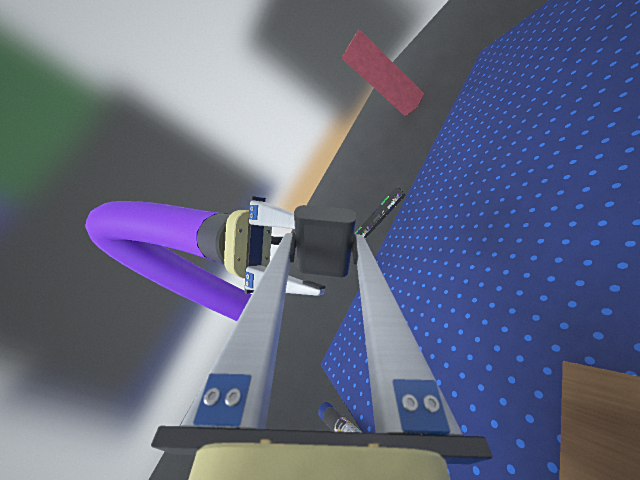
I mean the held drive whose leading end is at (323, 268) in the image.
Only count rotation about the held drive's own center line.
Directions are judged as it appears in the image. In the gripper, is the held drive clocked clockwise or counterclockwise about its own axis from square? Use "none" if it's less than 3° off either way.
Clockwise
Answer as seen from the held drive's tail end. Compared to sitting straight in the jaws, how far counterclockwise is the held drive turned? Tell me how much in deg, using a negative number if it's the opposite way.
-6
